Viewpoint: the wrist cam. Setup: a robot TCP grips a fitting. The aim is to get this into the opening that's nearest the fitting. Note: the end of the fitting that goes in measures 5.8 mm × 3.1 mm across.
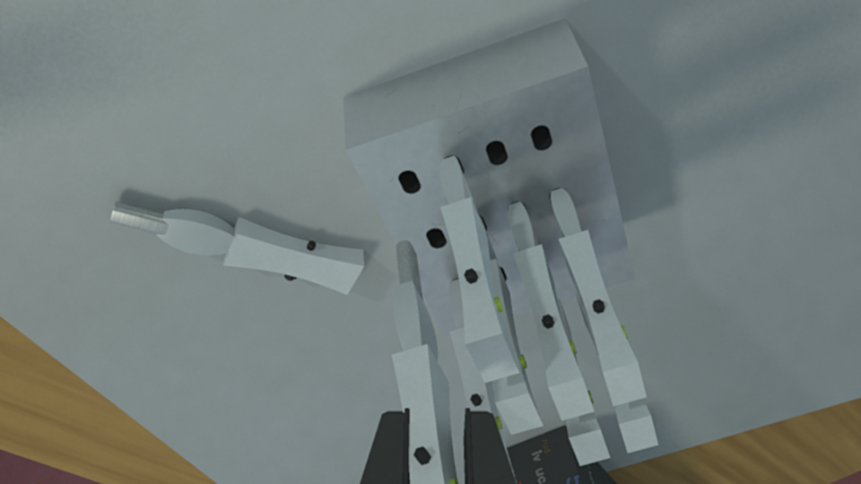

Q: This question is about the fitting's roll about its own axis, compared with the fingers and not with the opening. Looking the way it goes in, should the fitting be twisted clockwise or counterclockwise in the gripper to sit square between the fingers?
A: It should be twisted clockwise in the gripper.
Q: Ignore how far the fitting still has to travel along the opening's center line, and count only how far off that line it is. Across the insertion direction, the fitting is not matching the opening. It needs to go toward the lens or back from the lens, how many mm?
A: Back from the lens, 1 mm.
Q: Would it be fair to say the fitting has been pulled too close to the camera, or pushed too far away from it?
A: pulled
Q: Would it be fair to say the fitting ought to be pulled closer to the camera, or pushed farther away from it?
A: pushed
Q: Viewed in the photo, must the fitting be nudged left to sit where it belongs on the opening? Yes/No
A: No
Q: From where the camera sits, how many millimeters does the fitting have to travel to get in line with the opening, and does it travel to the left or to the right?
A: 2 mm, to the right
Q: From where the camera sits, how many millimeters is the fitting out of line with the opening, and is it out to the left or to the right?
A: 2 mm, to the left
